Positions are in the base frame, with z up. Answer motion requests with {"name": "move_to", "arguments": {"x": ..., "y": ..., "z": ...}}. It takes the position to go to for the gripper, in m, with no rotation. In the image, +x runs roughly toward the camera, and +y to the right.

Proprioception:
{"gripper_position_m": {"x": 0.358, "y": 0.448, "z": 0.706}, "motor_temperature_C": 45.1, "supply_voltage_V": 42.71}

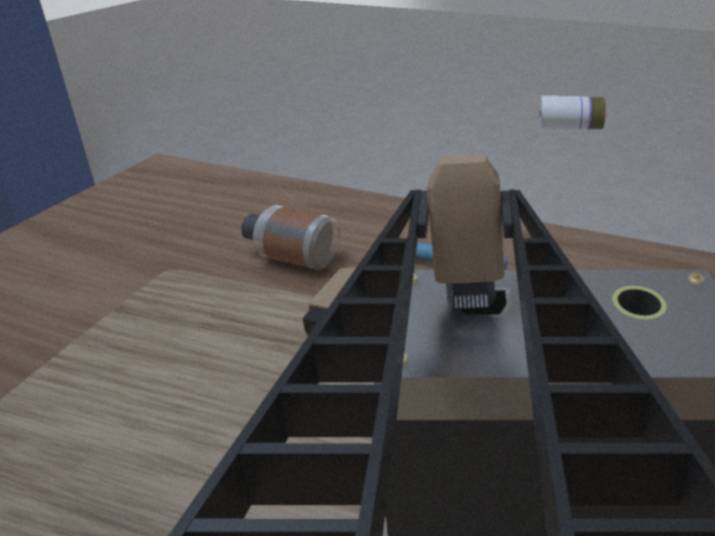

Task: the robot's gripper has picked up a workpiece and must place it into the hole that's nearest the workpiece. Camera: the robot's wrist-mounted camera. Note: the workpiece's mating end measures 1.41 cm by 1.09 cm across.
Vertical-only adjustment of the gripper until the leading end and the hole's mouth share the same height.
{"name": "move_to", "arguments": {"x": 0.358, "y": 0.448, "z": 0.703}}
